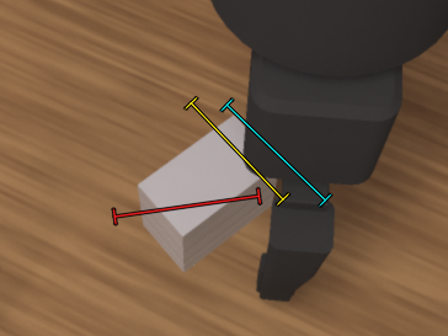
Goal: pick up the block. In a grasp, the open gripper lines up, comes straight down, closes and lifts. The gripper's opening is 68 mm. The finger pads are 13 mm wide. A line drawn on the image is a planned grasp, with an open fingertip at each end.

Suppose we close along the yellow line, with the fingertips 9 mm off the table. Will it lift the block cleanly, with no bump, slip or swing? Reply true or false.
false
